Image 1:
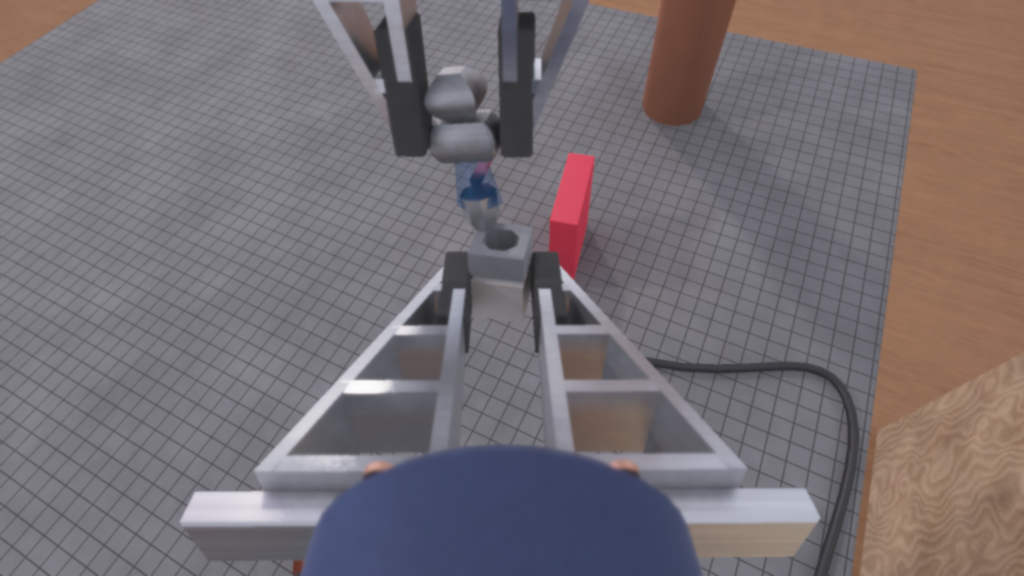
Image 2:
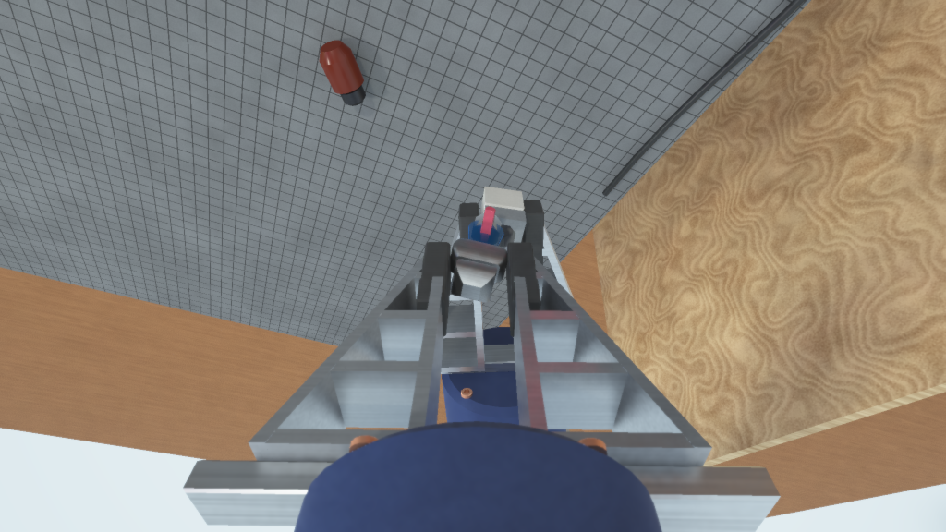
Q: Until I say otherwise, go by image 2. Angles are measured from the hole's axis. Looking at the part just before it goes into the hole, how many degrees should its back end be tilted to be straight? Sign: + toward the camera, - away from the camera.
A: -1.7°

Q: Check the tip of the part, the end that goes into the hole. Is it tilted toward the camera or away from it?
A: Away from it

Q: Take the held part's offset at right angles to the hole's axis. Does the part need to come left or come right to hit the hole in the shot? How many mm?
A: Right, 4 mm

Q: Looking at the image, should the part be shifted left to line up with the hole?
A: No

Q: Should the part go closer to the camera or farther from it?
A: Farther

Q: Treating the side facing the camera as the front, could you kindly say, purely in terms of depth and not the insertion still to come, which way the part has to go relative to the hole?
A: Toward the back

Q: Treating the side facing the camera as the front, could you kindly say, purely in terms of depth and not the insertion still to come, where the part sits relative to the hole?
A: In front of it

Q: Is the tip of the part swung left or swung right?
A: It's swung right.

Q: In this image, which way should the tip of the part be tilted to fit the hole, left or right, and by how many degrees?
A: Left, 7.7 degrees

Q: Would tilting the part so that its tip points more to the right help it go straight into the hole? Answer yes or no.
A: no
